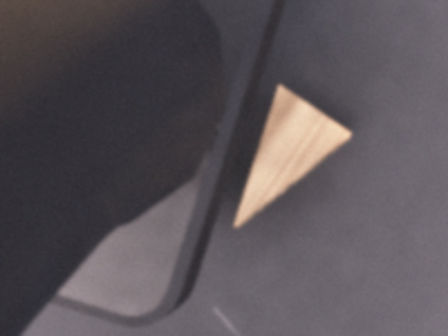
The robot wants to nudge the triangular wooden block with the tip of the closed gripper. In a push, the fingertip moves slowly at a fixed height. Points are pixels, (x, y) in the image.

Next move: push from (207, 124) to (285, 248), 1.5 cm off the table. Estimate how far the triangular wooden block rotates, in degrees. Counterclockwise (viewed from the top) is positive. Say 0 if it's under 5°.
39
